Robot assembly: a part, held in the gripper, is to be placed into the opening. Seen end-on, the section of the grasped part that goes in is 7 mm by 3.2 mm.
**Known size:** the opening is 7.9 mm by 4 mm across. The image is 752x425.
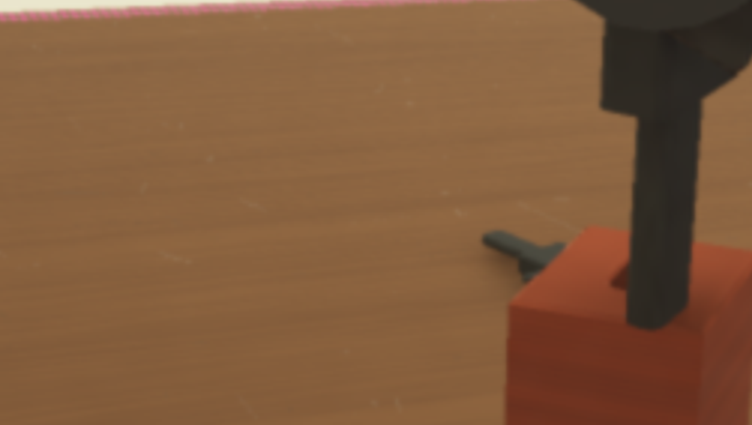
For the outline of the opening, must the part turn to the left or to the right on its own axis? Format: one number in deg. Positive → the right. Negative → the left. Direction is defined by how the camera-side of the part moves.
8

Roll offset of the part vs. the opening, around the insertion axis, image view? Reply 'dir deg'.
cw 8

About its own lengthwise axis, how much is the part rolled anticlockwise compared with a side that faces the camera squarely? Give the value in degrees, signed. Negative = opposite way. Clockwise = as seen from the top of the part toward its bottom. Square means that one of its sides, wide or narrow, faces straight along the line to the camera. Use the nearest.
-23

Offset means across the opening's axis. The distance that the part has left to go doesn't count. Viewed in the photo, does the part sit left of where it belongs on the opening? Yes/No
No

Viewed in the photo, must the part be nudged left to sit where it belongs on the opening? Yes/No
Yes

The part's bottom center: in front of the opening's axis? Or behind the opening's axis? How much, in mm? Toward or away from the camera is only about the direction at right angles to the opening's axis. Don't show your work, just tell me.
in front, 9.1 mm

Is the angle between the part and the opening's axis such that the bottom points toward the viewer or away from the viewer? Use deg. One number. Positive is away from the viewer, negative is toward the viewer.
2

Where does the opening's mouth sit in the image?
(641, 274)

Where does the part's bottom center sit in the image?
(657, 313)

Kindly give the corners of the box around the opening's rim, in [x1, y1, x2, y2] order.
[609, 257, 672, 291]

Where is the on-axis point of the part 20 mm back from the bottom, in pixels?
(673, 64)

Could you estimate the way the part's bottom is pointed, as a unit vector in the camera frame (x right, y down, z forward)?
[-0.05, 0.90, 0.43]

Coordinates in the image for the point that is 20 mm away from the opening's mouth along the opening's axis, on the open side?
(656, 34)

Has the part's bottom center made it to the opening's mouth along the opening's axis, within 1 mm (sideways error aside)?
yes

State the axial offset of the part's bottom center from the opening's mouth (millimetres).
0.3 mm

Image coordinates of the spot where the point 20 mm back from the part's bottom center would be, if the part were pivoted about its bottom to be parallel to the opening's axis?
(673, 61)

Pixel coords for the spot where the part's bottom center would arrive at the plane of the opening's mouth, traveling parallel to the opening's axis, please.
(656, 316)
